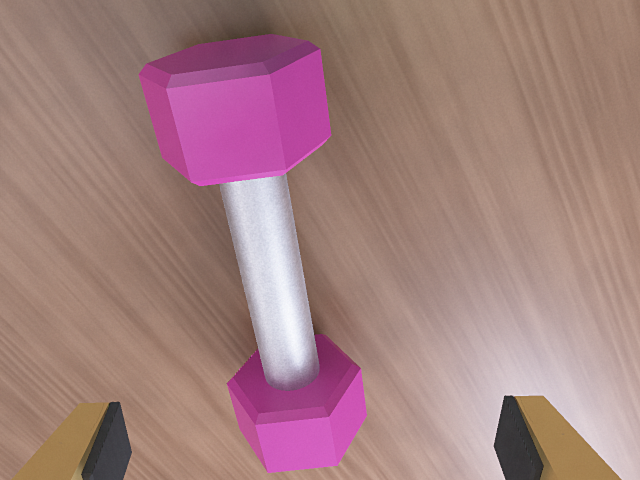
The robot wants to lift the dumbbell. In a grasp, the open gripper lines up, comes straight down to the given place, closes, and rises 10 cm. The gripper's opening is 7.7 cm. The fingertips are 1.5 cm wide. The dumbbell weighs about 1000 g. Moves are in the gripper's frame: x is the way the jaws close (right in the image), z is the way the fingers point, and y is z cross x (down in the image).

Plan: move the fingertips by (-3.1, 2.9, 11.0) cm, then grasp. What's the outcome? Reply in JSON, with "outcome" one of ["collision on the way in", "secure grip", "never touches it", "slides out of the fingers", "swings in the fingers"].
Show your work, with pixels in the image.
Open fingertips: (137, 265) and (330, 263)
Their height above the table: 1.9 cm
Way in: clear.
The fingers overlap it by 1.9 cm from their tips.
Width at the pads: 2.4 cm
Once gripped, the pads press on it head-on.
Weight: about 1000 g
Center of mass: (272, 274), 0.1 cm horizontally from the middle of where it's gripped
The pads can hold that.
Answer: {"outcome": "secure grip"}

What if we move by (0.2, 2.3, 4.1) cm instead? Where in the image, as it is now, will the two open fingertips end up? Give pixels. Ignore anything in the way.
(186, 372) and (452, 368)

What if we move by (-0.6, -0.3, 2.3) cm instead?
(124, 342) and (446, 338)
